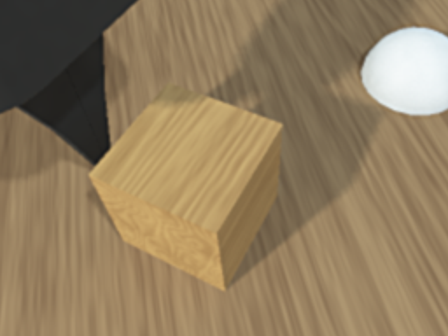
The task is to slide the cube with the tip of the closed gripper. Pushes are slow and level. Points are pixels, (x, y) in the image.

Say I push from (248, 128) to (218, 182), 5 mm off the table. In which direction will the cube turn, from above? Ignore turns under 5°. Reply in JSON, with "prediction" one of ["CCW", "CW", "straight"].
{"prediction": "straight"}

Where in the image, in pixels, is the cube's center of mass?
(196, 187)

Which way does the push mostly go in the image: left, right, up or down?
down
